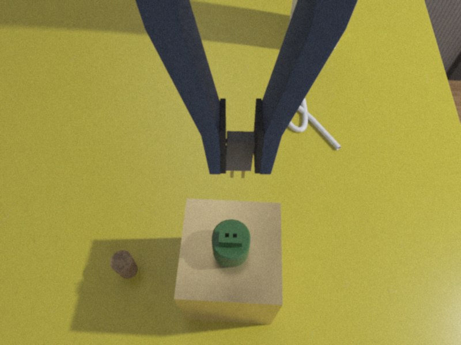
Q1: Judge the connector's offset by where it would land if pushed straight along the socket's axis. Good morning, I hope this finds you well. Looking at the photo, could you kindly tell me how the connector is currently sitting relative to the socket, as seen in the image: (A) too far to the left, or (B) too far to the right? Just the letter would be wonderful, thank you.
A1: B

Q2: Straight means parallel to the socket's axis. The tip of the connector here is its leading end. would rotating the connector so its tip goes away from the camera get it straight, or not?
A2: yes
